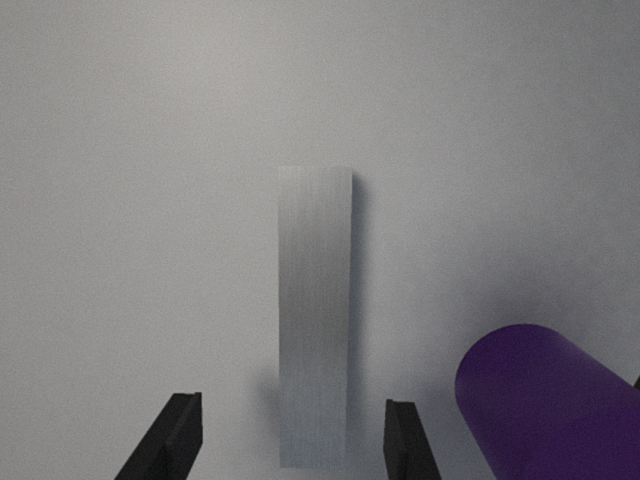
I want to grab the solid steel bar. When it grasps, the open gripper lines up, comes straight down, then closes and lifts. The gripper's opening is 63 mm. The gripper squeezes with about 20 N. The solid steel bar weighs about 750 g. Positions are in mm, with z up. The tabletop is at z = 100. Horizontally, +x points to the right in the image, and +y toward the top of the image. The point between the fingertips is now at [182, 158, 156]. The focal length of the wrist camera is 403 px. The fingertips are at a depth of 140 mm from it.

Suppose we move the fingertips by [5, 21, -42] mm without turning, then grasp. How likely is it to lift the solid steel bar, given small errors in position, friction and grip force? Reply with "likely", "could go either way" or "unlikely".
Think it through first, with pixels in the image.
Open fingertips: [241, 315] and [385, 320]
Their height above the table: 15 mm
Way in: clear.
The fingers overlap it by 11 mm from their tips.
Width at the pads: 28 mm
Once gripped, the pads press on it head-on.
Weight: about 750 g
Center of mass: [314, 316], 1 mm horizontally from the middle of where it's gripped
The pads can hold that.
Answer: likely

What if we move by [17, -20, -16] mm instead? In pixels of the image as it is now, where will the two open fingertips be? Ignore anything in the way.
[261, 439] and [421, 445]

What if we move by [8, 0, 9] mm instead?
[218, 433] and [411, 441]

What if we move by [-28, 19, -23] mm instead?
[148, 338] and [306, 344]

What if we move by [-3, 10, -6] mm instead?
[198, 382] and [374, 388]

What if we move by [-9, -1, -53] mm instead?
[218, 351] and [350, 355]

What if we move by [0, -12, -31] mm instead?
[226, 397] and [373, 403]
